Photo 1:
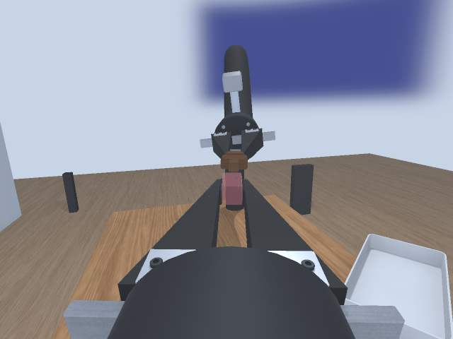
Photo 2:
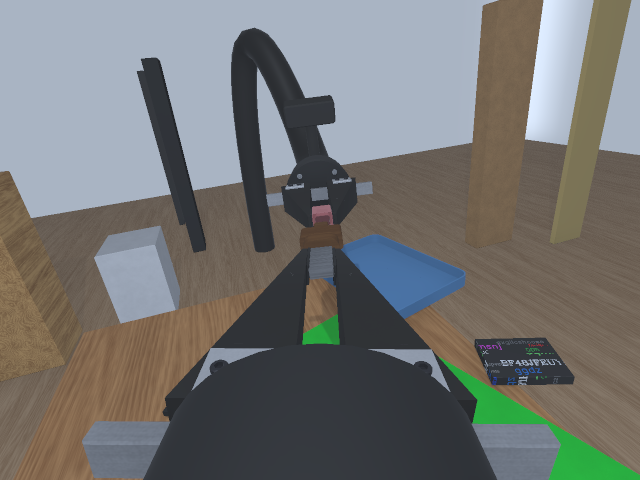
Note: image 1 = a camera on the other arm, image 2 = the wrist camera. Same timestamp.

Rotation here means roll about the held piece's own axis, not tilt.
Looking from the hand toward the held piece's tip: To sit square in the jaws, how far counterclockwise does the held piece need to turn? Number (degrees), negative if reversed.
-7

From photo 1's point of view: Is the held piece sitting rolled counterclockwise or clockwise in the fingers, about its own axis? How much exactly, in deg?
clockwise, 7°

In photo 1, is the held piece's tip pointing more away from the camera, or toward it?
toward
